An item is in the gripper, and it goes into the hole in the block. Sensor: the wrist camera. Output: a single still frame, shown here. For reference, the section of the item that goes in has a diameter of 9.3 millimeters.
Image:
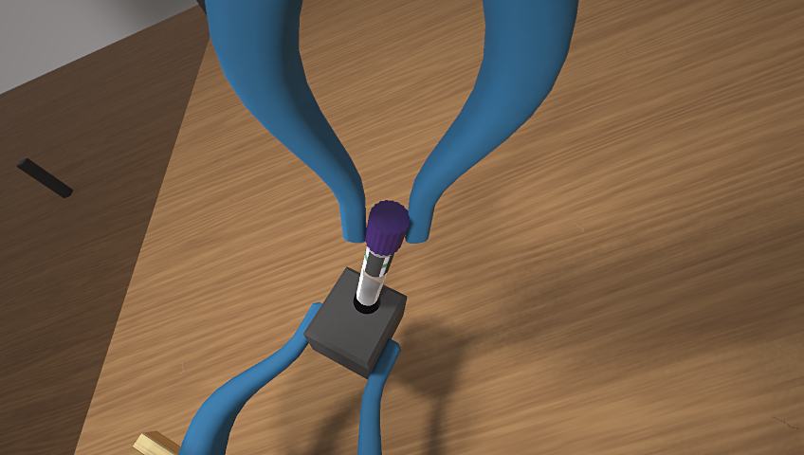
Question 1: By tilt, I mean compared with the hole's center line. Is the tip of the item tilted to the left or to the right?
The tip is tilted to the left.
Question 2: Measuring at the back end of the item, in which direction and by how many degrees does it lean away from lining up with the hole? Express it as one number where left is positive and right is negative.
-7°
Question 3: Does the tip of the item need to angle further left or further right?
Further right
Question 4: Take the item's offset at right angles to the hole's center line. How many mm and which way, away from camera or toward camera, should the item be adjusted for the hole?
1.9 mm toward the camera.
